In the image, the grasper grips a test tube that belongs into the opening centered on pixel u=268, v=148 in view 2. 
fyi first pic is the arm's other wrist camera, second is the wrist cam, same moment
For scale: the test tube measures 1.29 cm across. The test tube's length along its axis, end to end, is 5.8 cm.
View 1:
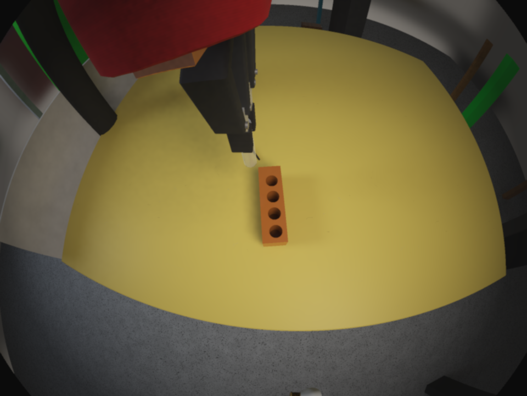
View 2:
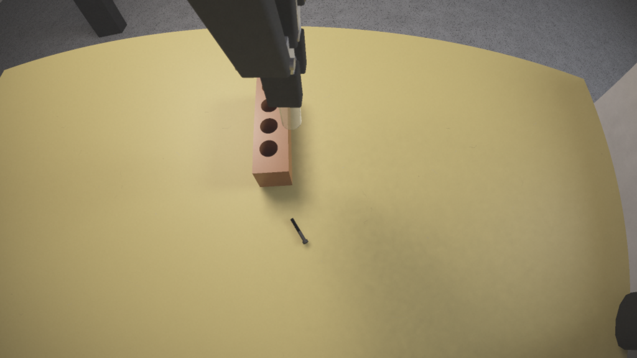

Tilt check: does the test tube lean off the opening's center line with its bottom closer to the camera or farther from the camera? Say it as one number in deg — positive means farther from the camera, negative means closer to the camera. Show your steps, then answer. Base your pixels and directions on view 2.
Bottom at (291, 122)
10 mm back along its center line: (290, 113)
If it were straight, that would be at (290, 113)
The difference has a component of 0.1 px closer to the camera
At about 1.34 px/mm, that's 0.1 / 1.34 = 0.1 mm
Its upper end leans asin(0.1 / 10) = 1° that way, so its bottom points farther from the camera
=> 1

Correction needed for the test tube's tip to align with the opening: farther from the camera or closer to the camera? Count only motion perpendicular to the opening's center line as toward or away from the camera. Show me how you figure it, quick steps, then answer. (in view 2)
View 2: bottom at (291, 122), opening at (268, 148)
View 1: bottom at (250, 162), opening at (271, 180)
Let g be the gap along the axis, d the offset away from view 2's camera, and s the offset to the right in view 2
s ≈ 20.5 mm
In view 2 it looks 11.1 mm out along the axis: 0.47 g + 0.88 d - 0.08 s = 11.1
In view 1 it looks 18.4 mm out along the axis: 0.44 g - 0.85 d - 0.27 s = 18.4
Solving: g = 40.5 mm, d = -7.2 mm
=> farther
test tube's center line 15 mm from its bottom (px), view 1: (248, 154)
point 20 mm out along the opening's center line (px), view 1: (271, 172)
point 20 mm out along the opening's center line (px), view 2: (264, 135)
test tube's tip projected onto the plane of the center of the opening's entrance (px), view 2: (296, 149)
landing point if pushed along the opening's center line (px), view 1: (253, 180)

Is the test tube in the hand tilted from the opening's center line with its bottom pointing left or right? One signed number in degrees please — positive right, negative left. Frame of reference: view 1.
1

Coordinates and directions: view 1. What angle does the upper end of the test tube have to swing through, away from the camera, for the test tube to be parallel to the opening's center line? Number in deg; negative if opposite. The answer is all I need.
0

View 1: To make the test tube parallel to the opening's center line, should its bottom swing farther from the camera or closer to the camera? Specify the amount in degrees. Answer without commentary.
0°
